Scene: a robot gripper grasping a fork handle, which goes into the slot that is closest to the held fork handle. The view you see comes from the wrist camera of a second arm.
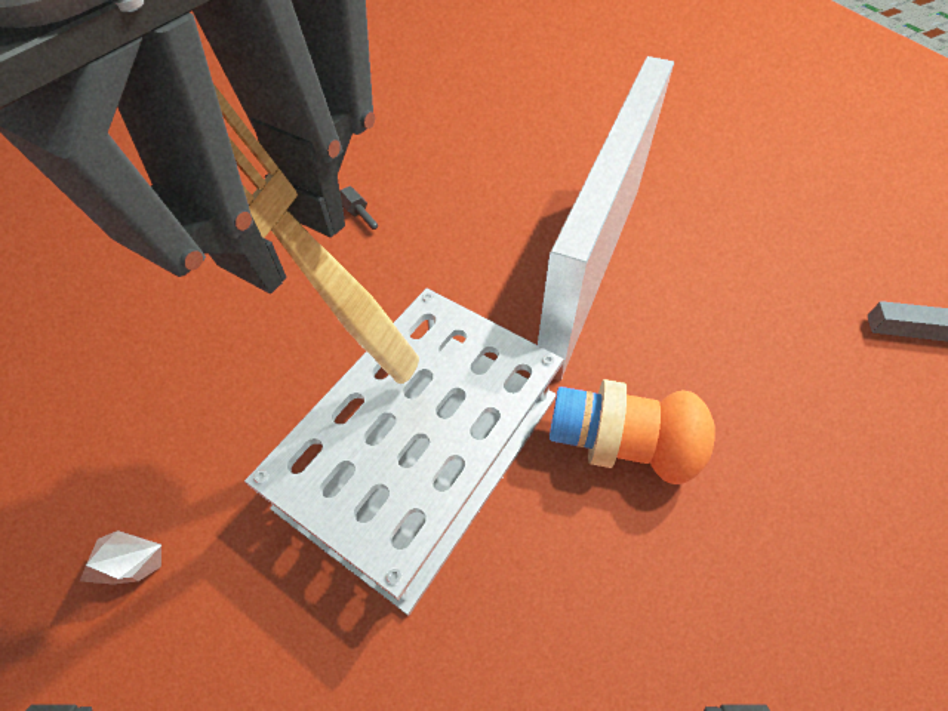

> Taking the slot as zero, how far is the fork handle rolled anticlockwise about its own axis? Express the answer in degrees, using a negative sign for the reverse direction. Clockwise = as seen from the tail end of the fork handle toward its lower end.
2
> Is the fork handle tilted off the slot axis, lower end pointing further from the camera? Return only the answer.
yes
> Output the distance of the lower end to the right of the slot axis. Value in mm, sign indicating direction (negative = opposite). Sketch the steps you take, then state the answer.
Lower end at (410, 372), slot at (418, 383)
Gap along the axis ≈ 10.8 mm
Pushed straight in, it lands at (412, 384)
Its miss has a component of 5.6 px to the left
Scale that way ≈ 2.11 px/mm
Offset = 5.6 / 2.11 = 2.7 mm
Answer: -2.7
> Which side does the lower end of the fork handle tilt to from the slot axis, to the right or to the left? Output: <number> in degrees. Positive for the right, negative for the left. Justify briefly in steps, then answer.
Lower end at (410, 372)
50 mm back along its center line: (365, 320)
If it were straight, that would be at (395, 302)
The difference has a component of 32.9 px to the left
At about 2.64 px/mm, that's 32.9 / 2.64 = 12.5 mm
Its tail end leans asin(12.5 / 50) = 14° that way, so its lower end points to the right
Answer: 14
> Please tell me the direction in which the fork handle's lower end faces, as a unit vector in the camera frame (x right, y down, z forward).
[0.24, 0.42, 0.88]
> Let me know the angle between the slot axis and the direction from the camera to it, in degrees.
32
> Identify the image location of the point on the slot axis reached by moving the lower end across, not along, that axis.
(415, 371)
